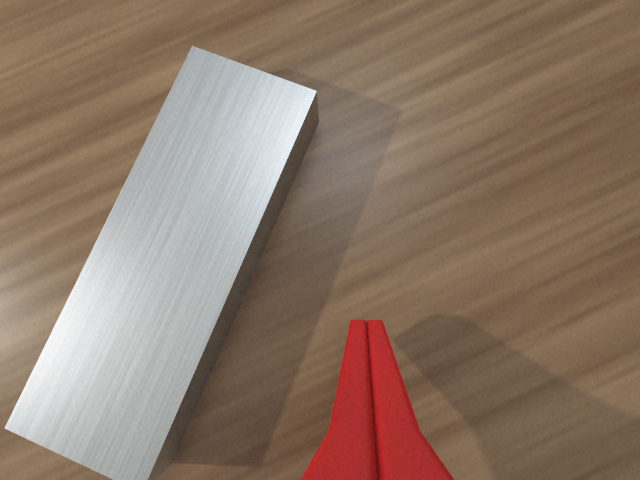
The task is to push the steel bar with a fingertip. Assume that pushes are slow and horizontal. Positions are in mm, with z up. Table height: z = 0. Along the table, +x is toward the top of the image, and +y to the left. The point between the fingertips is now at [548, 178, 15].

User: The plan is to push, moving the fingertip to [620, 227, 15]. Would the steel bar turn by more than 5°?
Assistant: Yes.
